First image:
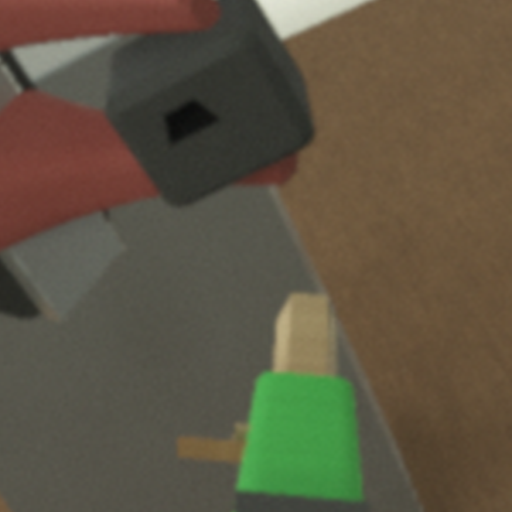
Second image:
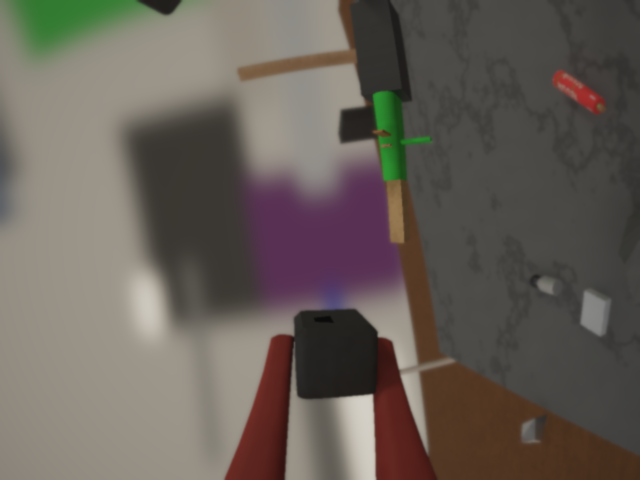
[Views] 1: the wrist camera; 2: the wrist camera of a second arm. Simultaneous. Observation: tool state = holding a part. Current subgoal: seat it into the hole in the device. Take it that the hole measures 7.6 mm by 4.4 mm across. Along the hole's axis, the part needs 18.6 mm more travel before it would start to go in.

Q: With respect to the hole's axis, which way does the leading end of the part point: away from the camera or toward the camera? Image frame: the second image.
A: Away
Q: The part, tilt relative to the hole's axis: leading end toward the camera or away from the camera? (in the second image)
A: Away
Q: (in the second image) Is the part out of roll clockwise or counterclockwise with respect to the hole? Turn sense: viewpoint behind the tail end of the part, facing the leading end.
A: Clockwise
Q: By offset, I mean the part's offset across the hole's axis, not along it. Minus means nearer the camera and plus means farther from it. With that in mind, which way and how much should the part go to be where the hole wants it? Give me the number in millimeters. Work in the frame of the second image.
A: -9.0 mm
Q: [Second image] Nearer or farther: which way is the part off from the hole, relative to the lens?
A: Farther
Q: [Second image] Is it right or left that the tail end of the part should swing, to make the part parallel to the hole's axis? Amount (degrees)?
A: Right, 3°
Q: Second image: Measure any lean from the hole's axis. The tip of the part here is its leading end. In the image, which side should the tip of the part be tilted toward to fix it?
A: Left
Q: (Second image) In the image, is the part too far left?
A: No
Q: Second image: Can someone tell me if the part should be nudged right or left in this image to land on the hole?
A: It should be nudged left.
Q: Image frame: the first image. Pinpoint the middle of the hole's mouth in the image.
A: (187, 120)
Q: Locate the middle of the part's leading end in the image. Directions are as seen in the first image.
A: (308, 307)
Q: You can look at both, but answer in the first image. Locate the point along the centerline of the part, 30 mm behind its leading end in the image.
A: (301, 477)
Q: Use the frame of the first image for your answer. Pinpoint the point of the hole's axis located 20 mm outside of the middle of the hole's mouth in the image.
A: (187, 200)
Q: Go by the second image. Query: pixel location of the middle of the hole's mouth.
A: (323, 319)
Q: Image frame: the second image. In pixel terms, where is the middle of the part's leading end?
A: (399, 241)
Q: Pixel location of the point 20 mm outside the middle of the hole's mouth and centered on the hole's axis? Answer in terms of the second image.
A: (322, 237)
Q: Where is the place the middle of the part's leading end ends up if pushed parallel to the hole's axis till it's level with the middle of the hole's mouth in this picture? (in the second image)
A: (399, 311)
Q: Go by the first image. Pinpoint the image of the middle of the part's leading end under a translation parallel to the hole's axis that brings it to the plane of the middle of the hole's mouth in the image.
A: (296, 225)
